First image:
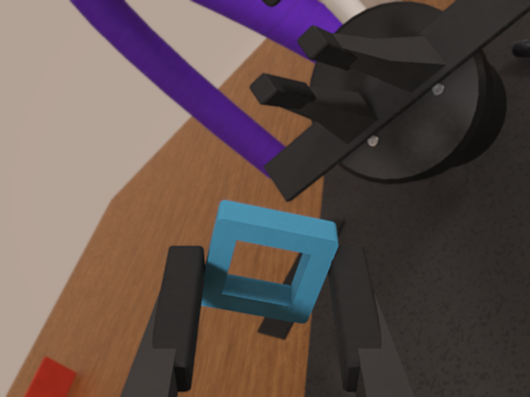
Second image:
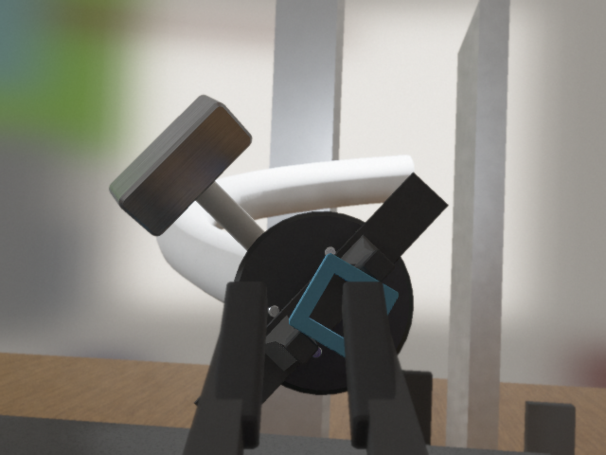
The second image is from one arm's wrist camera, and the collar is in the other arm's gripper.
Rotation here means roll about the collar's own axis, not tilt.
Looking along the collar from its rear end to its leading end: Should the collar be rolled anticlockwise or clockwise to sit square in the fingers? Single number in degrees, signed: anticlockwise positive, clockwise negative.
+13.4

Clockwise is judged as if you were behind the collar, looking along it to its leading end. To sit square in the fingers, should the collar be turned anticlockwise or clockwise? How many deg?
13.4 degrees anticlockwise

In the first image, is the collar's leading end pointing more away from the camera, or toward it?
away

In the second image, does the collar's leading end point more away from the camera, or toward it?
toward

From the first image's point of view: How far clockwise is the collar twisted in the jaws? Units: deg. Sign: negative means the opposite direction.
+13.4
